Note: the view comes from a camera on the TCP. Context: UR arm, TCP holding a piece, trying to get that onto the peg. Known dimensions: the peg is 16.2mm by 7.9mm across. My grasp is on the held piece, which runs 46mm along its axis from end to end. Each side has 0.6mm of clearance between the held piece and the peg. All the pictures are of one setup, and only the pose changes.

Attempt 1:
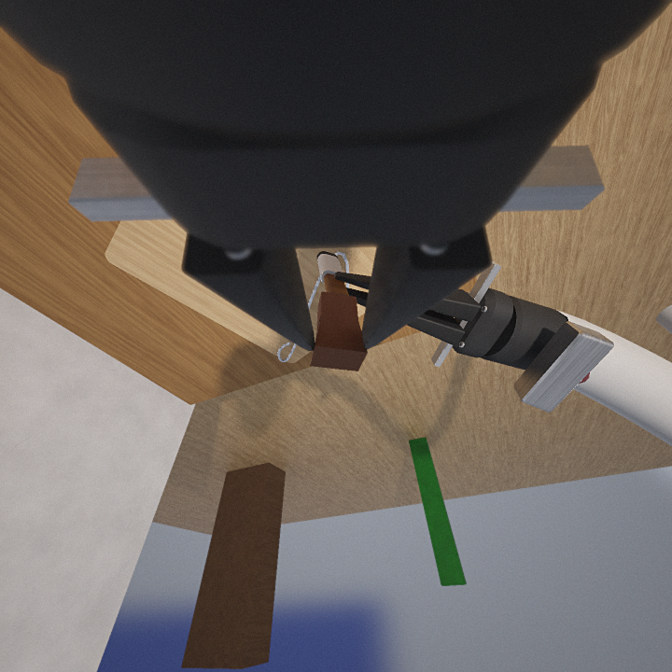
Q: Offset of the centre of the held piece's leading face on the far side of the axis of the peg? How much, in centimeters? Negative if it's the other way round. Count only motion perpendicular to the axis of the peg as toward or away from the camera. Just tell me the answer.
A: -0.1
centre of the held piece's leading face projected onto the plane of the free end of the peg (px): (335, 297)
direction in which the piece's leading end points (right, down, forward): [-0.01, -0.76, 0.65]

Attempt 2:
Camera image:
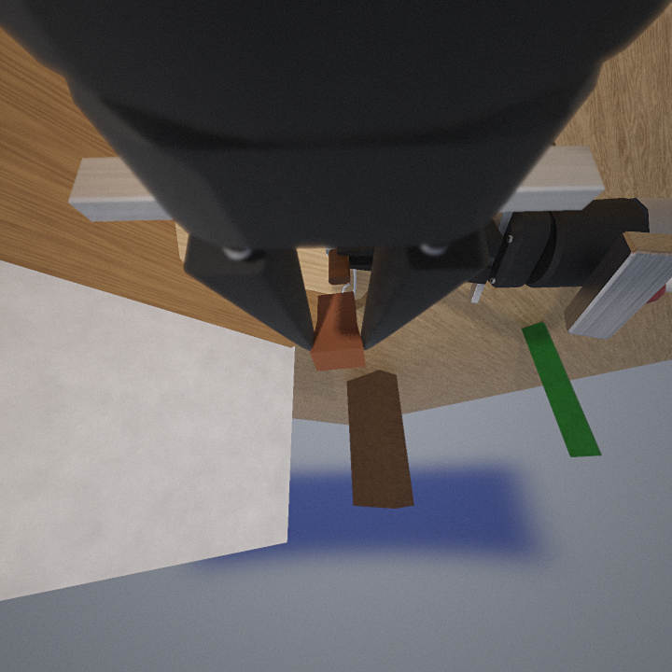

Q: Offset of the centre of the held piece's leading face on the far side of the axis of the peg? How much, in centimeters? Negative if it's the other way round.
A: -0.3
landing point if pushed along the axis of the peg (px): (336, 278)
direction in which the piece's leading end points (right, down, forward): [-0.02, -0.78, 0.63]

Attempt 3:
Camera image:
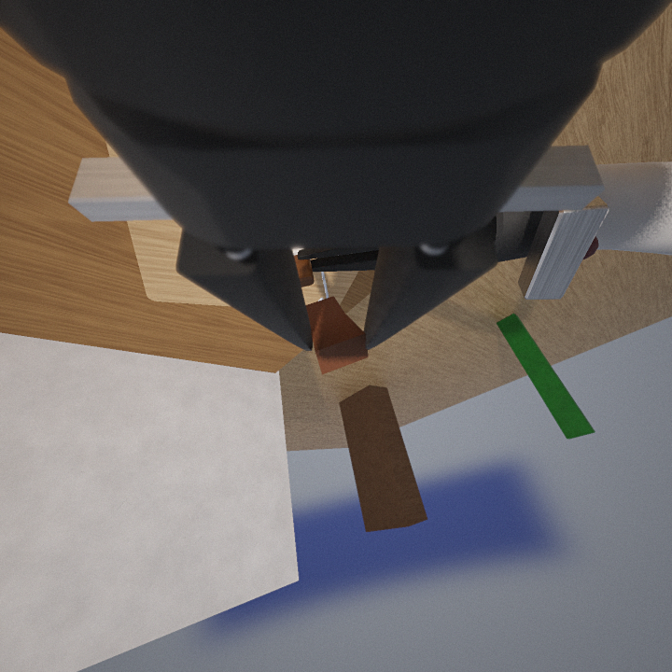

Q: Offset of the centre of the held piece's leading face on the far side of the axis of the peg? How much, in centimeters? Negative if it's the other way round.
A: 0.4
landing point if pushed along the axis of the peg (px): (315, 286)
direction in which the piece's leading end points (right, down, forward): [-0.32, -0.60, 0.73]

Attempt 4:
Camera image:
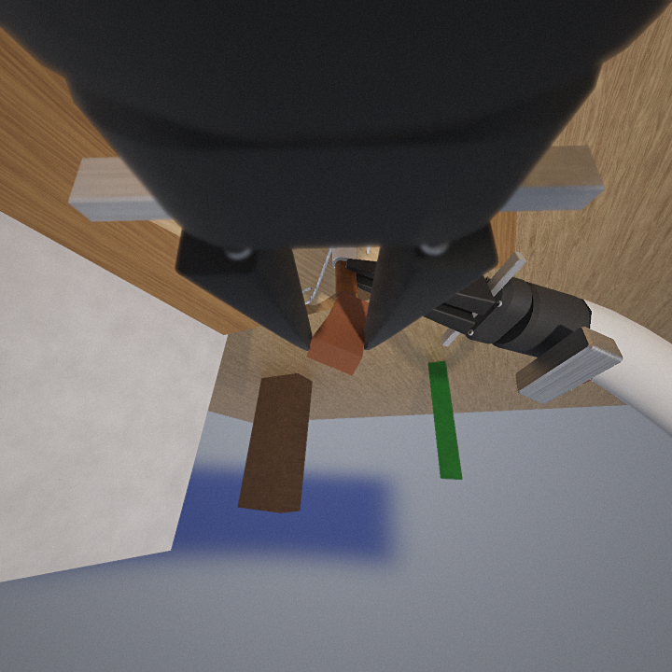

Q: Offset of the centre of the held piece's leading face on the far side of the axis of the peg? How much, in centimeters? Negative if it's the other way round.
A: -0.3
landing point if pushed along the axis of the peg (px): (352, 294)
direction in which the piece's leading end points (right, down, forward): [0.29, -0.69, 0.67]

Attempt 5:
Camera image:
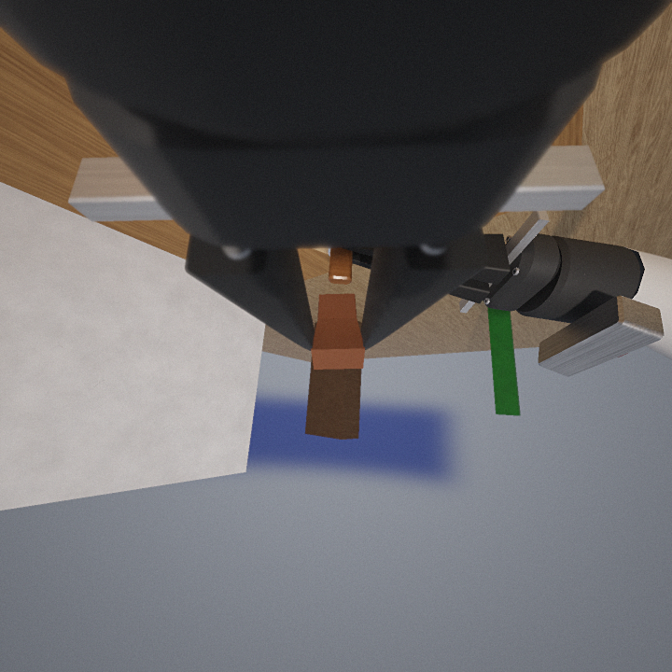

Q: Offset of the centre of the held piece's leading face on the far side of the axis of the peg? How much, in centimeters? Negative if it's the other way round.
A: 0.1
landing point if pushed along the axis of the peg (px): (338, 282)
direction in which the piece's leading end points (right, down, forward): [-0.01, -0.76, 0.65]

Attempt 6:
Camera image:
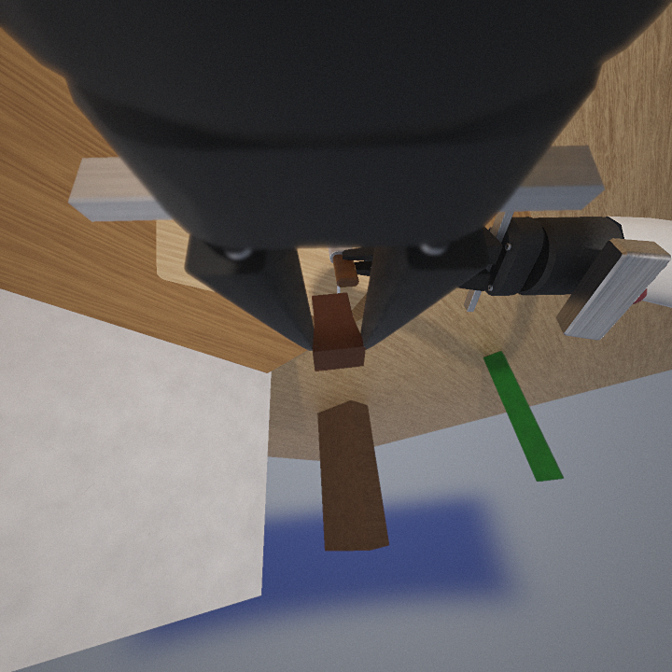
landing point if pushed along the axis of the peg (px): (327, 285)
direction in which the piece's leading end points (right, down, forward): [-0.13, -0.76, 0.64]

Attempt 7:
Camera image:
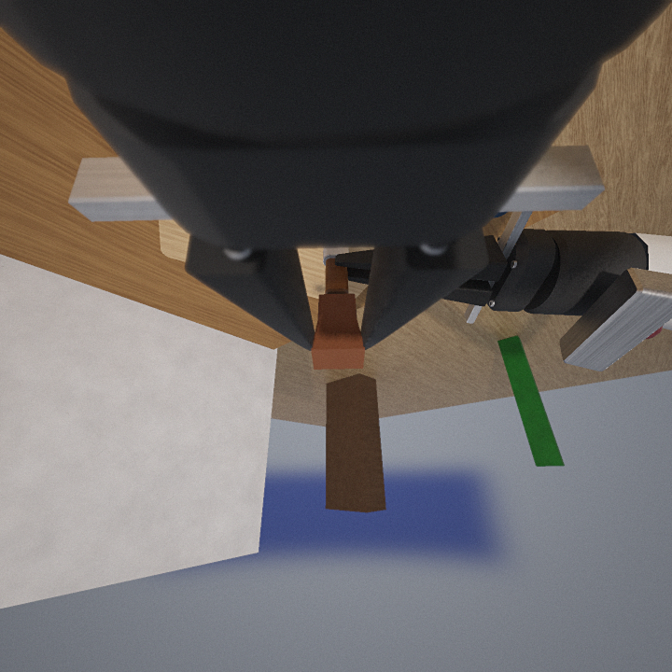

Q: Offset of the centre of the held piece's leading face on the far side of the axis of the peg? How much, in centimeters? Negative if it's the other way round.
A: 0.0
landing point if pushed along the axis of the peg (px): (336, 294)
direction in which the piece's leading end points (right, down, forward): [-0.01, -0.76, 0.65]

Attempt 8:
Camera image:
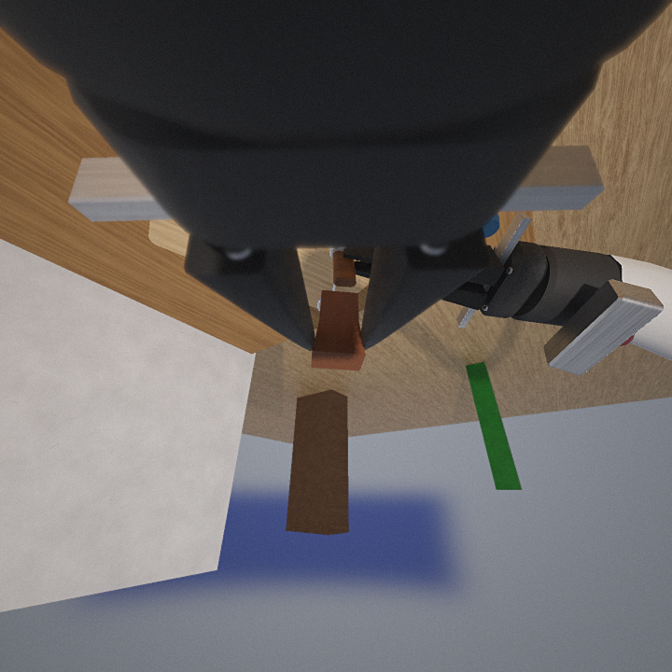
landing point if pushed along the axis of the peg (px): (338, 283)
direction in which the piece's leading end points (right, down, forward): [0.03, -0.82, 0.57]
